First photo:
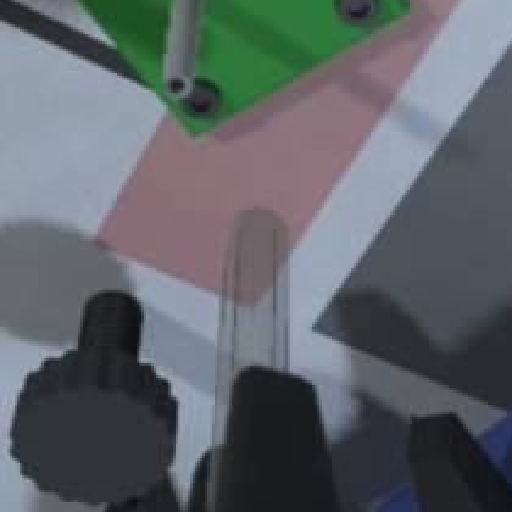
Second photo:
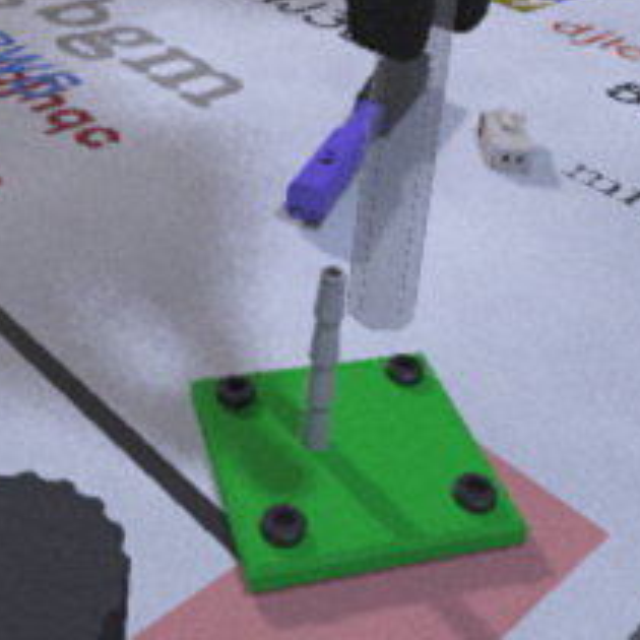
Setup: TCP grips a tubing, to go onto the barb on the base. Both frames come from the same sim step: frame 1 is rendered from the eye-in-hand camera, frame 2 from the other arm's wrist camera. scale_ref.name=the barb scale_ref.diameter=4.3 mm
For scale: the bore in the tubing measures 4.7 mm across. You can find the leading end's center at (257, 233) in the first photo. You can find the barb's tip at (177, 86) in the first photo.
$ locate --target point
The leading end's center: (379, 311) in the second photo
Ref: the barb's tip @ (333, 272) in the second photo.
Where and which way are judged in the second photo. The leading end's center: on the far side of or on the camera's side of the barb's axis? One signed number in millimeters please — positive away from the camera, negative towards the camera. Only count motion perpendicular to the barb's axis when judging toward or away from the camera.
-18.3

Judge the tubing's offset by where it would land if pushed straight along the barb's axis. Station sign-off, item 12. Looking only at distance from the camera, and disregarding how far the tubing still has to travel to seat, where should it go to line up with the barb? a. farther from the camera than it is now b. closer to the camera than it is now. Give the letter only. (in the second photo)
a

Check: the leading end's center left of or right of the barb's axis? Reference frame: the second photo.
Right

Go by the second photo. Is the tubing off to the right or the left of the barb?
It's off to the right.
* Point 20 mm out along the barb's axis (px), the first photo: (166, 175)
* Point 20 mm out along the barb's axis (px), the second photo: (348, 138)
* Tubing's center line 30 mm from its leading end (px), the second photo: (409, 76)
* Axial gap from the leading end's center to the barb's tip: 7.5 mm
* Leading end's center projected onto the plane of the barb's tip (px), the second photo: (373, 365)
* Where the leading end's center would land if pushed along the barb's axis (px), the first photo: (258, 200)

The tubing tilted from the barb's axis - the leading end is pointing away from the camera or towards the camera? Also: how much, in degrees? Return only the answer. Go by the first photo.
0°
